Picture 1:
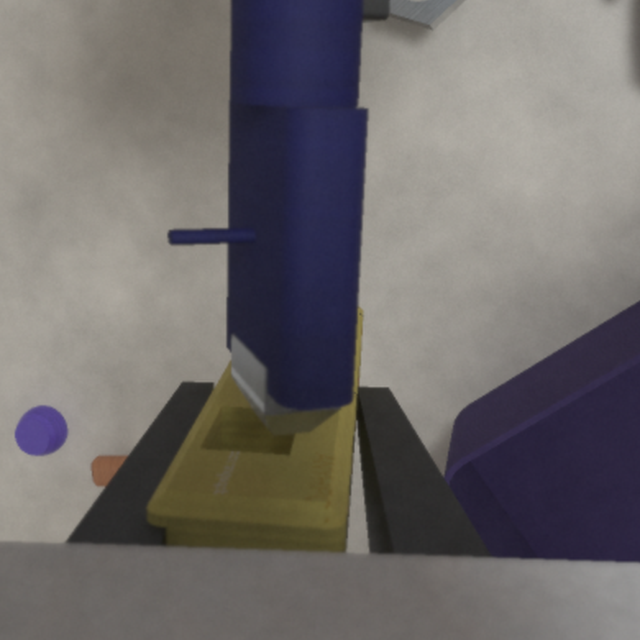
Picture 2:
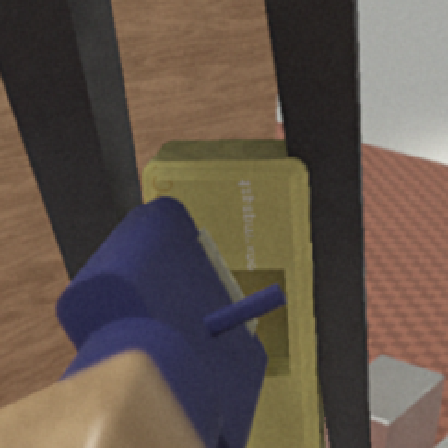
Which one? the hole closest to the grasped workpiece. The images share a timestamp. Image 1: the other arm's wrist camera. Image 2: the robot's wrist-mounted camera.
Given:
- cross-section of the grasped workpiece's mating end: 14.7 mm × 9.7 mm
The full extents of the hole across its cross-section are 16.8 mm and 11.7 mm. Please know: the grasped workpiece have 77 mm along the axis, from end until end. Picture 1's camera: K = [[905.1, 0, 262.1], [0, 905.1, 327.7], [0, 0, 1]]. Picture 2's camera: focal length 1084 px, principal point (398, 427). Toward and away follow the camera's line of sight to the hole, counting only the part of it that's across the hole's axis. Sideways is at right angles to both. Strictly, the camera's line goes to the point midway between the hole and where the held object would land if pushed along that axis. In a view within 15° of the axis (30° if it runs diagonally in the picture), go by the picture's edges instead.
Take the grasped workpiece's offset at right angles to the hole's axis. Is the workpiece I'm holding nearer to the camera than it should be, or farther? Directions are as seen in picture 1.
It's nearer than it should be.
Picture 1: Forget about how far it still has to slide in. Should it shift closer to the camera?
No
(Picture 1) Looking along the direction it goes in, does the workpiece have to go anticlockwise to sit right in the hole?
No
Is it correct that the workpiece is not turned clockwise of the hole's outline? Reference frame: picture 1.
Yes
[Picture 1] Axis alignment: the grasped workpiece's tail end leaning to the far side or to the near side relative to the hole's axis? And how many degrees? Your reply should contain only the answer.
Near side, 1 deg
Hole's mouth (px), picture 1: (253, 428)
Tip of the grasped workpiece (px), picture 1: (282, 423)
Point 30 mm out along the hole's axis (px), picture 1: (258, 211)
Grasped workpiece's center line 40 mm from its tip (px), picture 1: (292, 97)
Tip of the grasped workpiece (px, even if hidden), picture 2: (205, 279)
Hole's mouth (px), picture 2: (248, 324)
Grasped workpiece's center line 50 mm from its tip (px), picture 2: (129, 437)
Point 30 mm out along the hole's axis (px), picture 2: (220, 414)
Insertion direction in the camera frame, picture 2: [-0.01, -0.45, 0.89]
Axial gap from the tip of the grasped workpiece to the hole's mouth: 4.4 mm
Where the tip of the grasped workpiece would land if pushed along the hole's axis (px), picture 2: (210, 269)
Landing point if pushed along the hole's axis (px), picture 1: (281, 455)
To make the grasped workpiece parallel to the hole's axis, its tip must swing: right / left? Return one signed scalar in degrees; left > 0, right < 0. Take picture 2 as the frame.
0
